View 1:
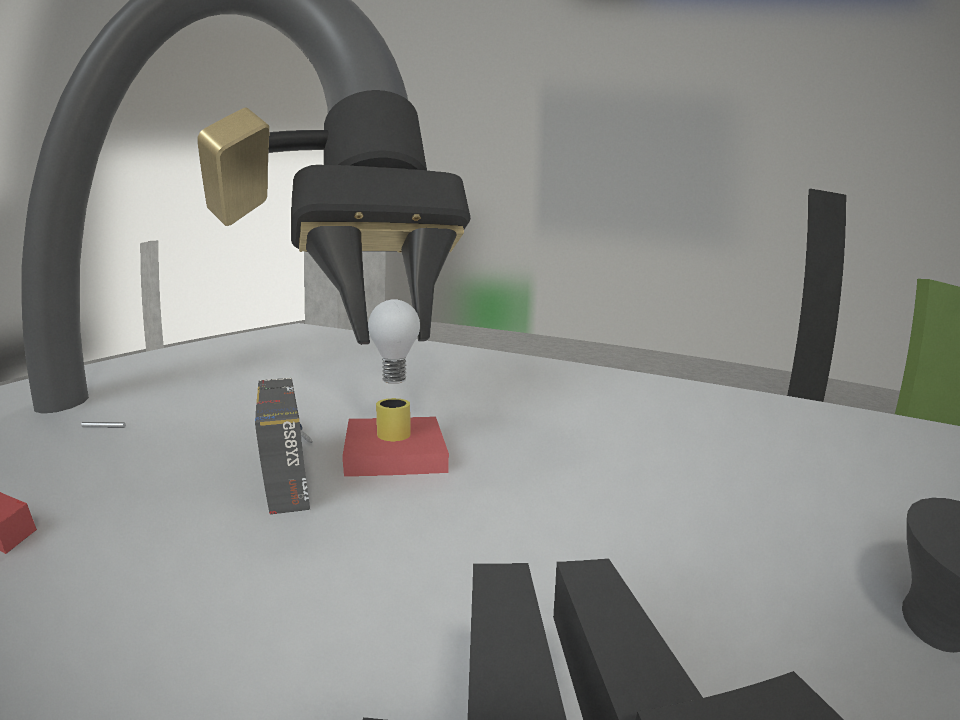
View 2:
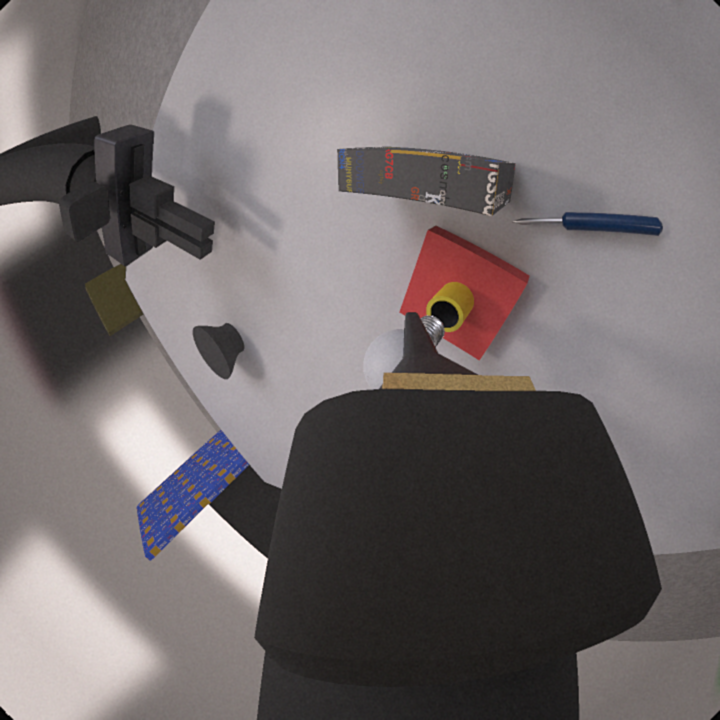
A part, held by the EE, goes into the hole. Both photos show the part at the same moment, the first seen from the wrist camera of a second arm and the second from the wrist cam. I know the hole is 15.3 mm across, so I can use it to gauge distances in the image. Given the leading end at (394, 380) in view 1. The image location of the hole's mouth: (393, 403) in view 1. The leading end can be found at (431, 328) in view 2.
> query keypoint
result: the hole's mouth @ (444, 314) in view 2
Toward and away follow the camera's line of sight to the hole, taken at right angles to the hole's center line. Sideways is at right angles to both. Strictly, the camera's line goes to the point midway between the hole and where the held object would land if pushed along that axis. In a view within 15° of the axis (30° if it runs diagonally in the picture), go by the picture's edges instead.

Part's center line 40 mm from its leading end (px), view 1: (394, 309)
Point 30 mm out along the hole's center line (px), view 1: (392, 352)
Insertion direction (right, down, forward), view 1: [-0.04, 0.97, 0.24]
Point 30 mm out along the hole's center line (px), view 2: (419, 345)
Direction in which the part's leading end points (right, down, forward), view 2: [0.55, -0.54, 0.63]
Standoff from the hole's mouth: 14 mm
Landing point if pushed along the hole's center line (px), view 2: (442, 314)
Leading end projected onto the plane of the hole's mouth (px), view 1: (394, 403)
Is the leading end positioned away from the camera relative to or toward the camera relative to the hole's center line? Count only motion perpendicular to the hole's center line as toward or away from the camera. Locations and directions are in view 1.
Toward
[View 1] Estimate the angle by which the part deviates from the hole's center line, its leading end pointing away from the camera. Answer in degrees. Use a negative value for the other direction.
0
